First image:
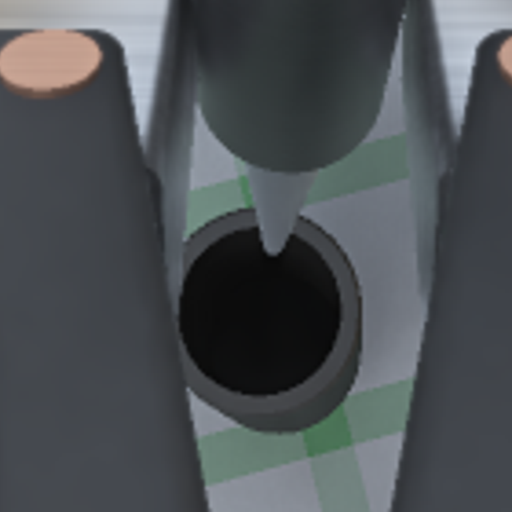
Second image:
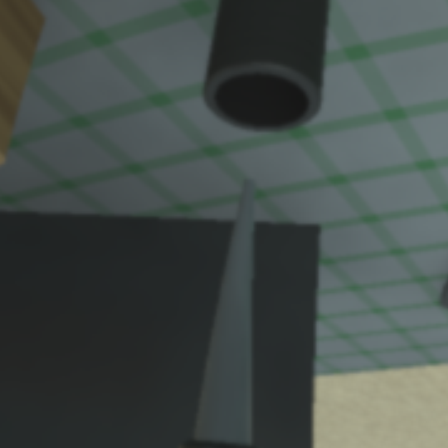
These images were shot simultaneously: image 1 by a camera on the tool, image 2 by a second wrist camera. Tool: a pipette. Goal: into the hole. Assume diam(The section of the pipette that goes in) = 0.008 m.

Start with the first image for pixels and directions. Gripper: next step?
Tilt the pipette's tail end 4° left and 8° down in the image, pivoting on its leading end. Shift the pipette 4.1 mm down in the image. Then push it straight in.
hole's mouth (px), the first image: (259,310)
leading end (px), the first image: (273,244)
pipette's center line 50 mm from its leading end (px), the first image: (296,15)
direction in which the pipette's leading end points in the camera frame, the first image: [-0.04, 0.48, 0.88]
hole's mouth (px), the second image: (261,101)
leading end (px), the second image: (249,180)
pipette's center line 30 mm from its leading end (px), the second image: (227,385)
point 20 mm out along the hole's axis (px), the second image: (249,222)
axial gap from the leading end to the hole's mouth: 11.1 mm
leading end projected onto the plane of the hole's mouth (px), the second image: (256,117)
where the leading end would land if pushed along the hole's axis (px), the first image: (279,261)

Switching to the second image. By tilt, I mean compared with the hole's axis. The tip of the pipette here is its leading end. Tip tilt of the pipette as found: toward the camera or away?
As found, the tip is tilted 9° toward the camera.
